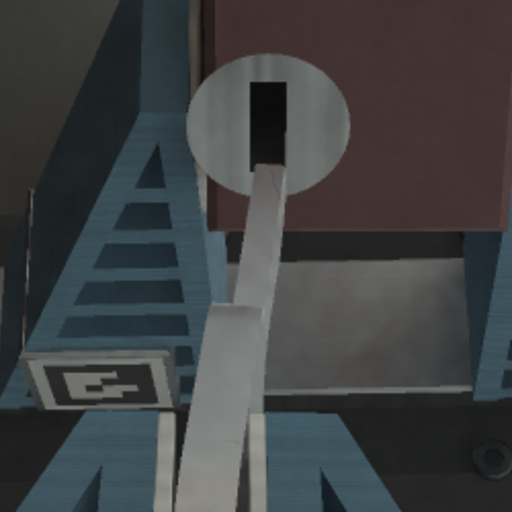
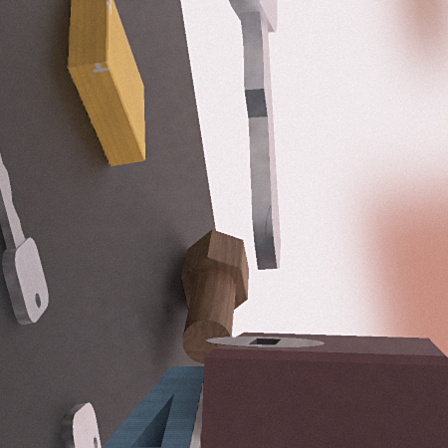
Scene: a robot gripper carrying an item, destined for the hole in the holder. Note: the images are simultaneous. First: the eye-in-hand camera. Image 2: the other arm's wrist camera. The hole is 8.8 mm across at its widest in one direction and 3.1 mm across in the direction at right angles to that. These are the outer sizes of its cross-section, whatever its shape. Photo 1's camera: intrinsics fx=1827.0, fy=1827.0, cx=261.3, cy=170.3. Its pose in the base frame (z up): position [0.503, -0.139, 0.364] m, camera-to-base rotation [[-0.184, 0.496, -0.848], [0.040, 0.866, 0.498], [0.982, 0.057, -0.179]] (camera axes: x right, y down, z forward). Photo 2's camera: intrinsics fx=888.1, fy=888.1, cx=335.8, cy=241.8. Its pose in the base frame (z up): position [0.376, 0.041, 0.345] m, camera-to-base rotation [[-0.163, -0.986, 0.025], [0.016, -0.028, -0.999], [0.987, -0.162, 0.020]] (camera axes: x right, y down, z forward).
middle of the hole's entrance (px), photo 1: (268, 127)
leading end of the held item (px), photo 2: (268, 269)
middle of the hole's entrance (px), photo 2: (265, 341)
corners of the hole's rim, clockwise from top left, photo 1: (249, 81), (286, 81), (285, 171), (250, 171)
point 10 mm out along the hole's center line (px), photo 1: (269, 186)
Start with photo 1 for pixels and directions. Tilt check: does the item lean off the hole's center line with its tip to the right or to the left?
right
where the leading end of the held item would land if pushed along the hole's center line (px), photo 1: (270, 136)
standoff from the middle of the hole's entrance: 8.6 mm
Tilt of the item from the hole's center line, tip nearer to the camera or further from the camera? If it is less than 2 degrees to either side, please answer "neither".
neither
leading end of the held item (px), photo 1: (271, 187)
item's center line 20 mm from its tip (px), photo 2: (258, 99)
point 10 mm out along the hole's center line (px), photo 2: (268, 257)
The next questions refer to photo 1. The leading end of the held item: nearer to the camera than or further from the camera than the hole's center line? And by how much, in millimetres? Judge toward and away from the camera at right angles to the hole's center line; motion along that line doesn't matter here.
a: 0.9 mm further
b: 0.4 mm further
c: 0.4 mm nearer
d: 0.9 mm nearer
a
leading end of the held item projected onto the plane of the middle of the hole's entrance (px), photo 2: (266, 342)
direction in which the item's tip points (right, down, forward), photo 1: [0.08, -0.52, 0.85]
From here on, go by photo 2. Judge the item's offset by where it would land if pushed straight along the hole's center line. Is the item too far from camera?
No
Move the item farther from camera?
Yes
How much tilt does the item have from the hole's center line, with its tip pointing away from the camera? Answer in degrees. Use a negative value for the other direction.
+1
